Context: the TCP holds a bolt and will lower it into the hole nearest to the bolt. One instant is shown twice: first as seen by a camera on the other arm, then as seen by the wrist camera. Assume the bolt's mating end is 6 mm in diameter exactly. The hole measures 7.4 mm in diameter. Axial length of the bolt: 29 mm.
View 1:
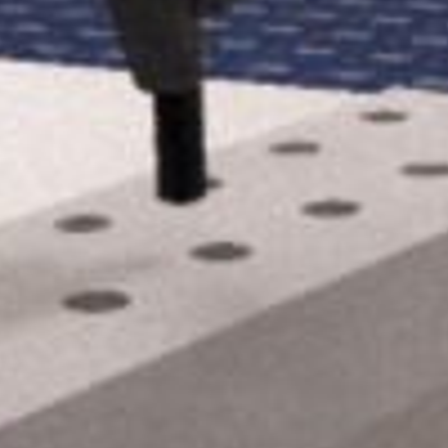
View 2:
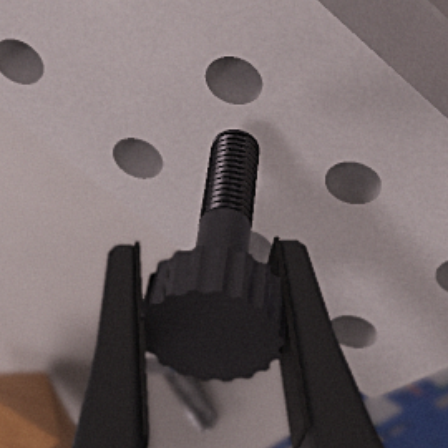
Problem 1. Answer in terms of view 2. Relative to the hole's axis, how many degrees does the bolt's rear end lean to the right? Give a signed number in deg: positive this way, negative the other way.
+9

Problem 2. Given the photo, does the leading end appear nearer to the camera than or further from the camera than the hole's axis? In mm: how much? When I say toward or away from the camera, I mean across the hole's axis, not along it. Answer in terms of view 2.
Further, 3.4 mm

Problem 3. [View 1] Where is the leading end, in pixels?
[181, 195]

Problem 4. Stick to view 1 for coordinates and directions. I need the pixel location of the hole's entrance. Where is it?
[221, 252]

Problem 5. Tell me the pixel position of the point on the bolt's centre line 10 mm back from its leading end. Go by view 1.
[178, 111]

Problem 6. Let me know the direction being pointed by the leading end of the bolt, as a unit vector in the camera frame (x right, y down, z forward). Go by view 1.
[0.06, 0.91, 0.40]

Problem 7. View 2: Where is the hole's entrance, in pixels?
[233, 81]

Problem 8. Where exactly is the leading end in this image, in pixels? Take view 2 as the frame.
[235, 146]

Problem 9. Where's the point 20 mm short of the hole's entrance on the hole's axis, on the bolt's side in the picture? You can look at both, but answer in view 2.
[189, 187]

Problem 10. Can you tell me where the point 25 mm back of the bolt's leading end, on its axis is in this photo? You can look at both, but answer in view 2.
[214, 308]

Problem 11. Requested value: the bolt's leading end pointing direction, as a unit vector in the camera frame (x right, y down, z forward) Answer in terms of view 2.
[0.12, -0.62, 0.78]

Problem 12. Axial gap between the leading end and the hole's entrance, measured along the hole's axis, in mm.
7.4 mm

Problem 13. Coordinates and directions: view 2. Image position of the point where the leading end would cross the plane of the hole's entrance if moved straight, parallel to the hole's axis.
[249, 109]

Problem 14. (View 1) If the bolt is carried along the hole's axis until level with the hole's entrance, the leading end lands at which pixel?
[184, 259]
